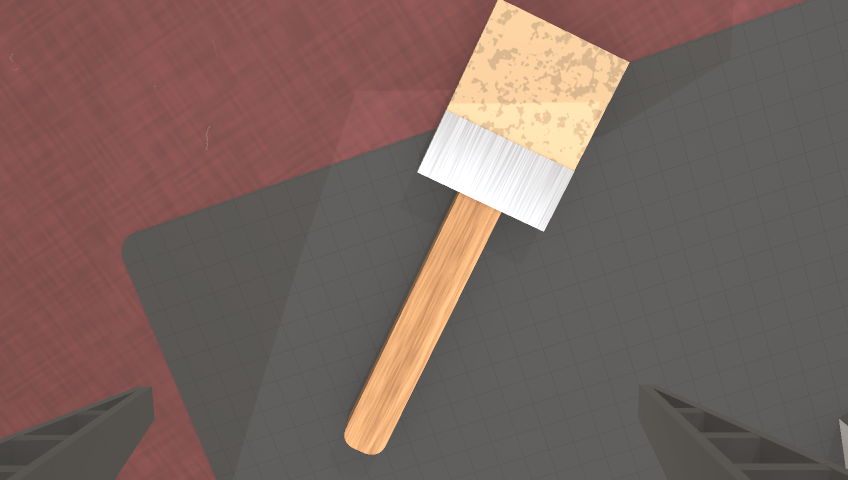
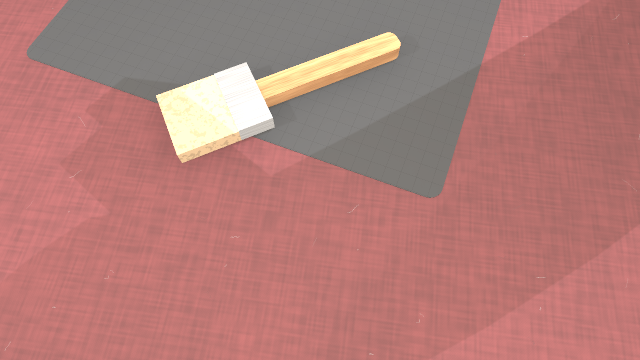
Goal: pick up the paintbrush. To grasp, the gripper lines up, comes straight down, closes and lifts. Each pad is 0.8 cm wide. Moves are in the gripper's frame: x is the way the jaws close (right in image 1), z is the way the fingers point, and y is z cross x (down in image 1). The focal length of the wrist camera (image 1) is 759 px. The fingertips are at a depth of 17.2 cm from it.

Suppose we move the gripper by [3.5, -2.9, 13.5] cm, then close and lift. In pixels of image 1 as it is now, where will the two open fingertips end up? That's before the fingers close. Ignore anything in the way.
[361, 195] and [642, 193]

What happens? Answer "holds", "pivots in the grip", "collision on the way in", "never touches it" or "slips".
holds
